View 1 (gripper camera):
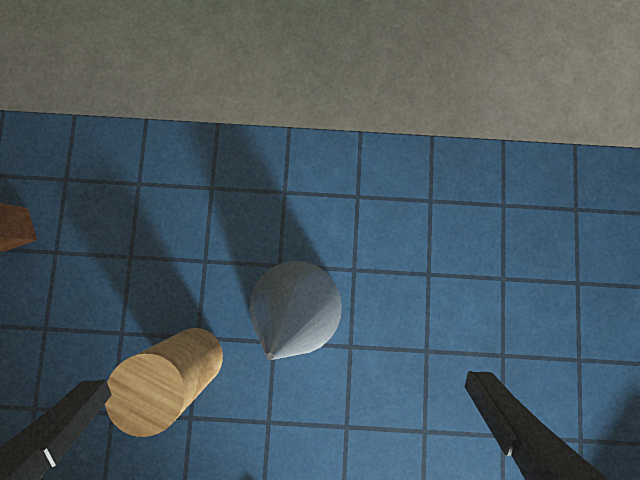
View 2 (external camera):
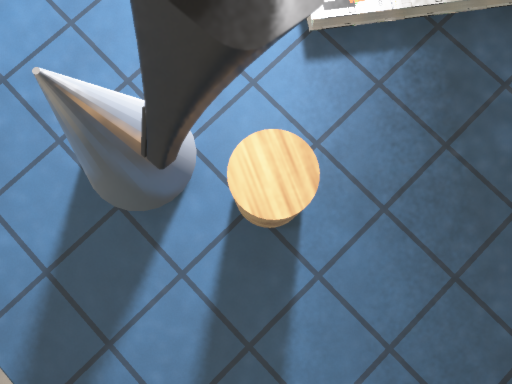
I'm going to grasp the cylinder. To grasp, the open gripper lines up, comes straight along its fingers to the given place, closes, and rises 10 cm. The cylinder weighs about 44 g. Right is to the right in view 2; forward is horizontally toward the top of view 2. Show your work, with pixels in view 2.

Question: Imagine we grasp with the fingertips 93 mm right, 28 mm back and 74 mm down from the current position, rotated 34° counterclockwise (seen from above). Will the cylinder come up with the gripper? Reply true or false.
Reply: Open fingertips: (189, 159) and (417, 189)
Their height above the table: 41 mm
Way in: clear.
The fingers overlap it by 19 mm from their tips.
Width at the pads: 39 mm
Once gripped, the pads press on it about 10° from head-on.
Weight: about 44 g
Center of mass: (271, 184)
The pads can hold that.
Answer: true
